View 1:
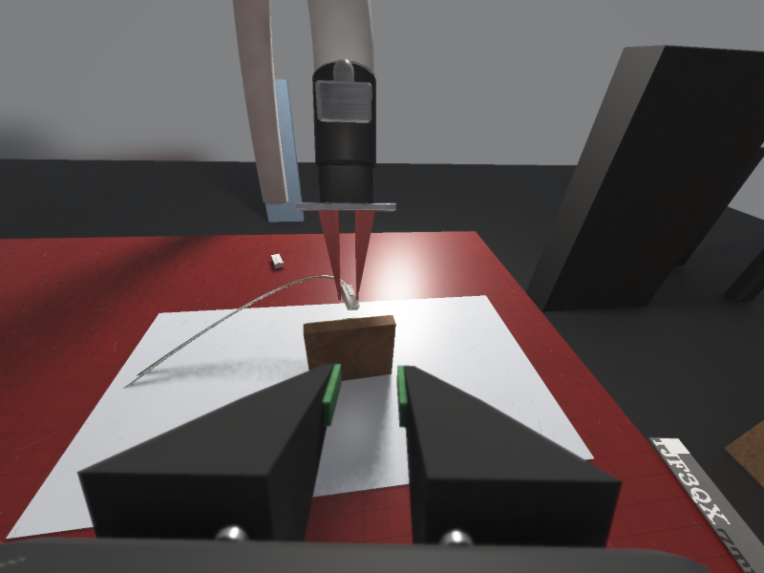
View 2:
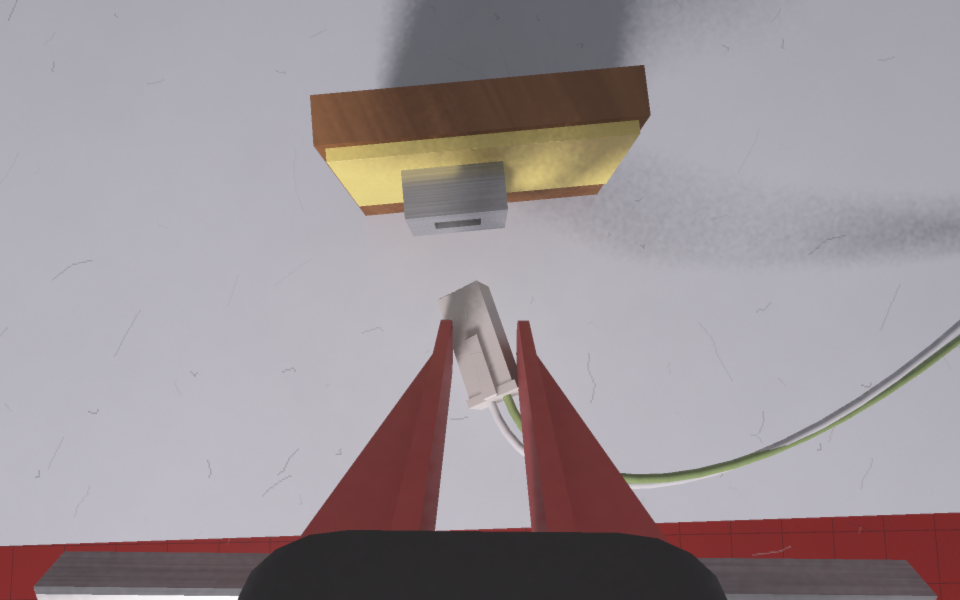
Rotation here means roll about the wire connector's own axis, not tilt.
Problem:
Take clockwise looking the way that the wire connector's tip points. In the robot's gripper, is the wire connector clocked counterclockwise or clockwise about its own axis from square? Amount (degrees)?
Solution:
26° counterclockwise
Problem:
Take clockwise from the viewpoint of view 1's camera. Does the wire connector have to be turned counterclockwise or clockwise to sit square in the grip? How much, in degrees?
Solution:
26° counterclockwise
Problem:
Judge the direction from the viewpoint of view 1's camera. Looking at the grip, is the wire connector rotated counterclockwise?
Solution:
No
